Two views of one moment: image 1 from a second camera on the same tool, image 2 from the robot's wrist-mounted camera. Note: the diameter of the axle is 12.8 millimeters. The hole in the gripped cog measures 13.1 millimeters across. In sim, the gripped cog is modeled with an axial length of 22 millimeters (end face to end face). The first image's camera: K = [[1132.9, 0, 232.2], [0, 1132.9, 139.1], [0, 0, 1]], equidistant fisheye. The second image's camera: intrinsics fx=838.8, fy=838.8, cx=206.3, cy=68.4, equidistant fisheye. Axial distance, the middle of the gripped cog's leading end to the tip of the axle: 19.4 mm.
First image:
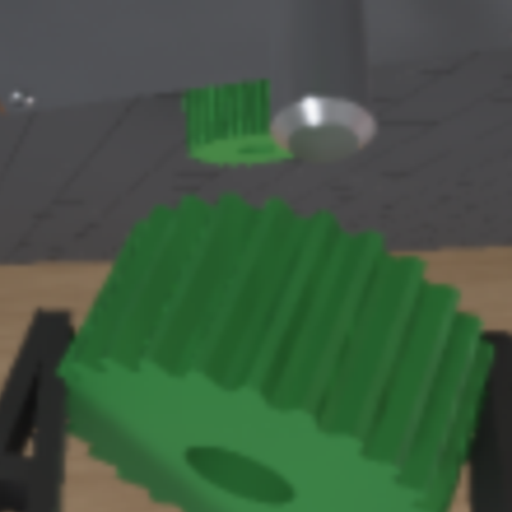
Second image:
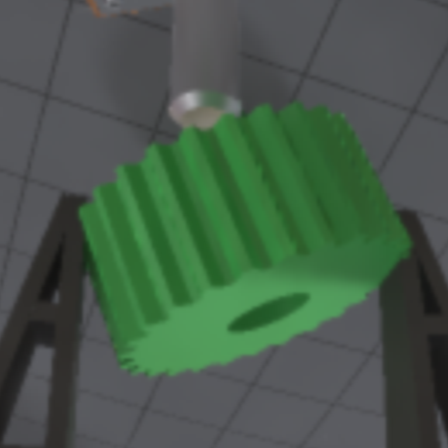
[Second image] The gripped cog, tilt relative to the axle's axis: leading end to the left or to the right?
left
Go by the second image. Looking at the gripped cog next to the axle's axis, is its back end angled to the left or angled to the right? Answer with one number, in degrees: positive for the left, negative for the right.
-21
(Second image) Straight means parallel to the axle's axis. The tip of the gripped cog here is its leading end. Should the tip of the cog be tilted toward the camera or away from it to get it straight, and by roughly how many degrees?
Away from the camera, 4°
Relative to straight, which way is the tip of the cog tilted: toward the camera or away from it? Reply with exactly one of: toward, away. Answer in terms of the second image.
toward
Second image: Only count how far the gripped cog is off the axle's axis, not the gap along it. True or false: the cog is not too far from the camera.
True
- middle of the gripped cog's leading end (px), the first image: (305, 319)
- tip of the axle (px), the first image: (323, 143)
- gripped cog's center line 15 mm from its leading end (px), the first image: (260, 426)
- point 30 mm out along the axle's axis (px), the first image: (330, 372)
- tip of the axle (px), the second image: (204, 120)
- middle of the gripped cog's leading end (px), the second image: (217, 190)
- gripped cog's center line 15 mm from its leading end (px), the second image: (252, 274)
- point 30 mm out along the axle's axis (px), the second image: (203, 274)
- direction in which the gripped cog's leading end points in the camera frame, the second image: [-0.35, -0.78, 0.52]
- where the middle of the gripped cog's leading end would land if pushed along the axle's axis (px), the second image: (217, 91)
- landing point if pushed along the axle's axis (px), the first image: (302, 182)
